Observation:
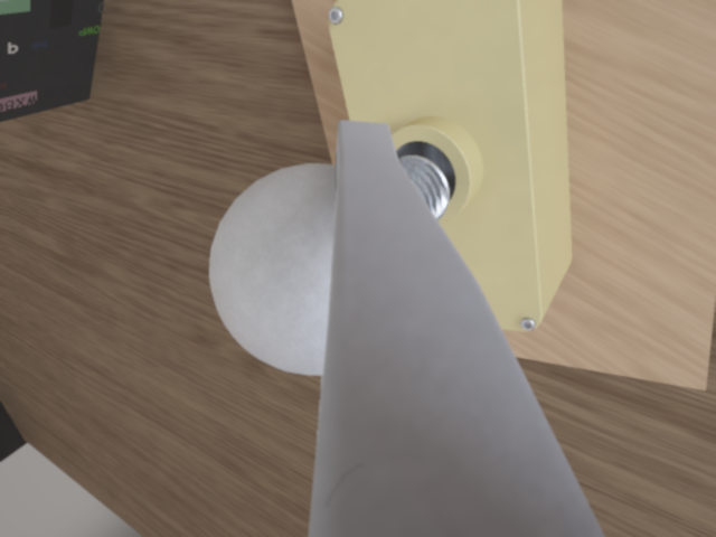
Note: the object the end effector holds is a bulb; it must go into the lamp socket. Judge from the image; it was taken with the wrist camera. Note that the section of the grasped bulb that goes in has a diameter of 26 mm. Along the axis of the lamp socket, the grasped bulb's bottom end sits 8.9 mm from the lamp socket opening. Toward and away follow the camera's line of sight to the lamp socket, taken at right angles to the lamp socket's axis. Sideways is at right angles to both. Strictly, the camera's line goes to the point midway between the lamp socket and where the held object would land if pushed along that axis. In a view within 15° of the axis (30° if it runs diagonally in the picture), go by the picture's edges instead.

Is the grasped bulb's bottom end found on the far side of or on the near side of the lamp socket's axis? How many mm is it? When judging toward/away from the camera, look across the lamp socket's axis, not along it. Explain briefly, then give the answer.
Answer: Leading end at (417, 189), lamp socket at (421, 177)
Gap along the axis ≈ 8.9 mm
Pushed straight in, it lands at (428, 180)
Its miss has a component of 3.8 px to the near side
Scale that way ≈ 2.37 px/mm
Offset = 3.8 / 2.37 = 1.6 mm
So: near side, 1.6 mm
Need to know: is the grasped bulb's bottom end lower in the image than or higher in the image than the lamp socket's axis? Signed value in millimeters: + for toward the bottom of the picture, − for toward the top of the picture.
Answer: 2.5
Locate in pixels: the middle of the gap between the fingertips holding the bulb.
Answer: (351, 243)
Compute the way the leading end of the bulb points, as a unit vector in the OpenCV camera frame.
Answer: [0.54, -0.47, 0.70]
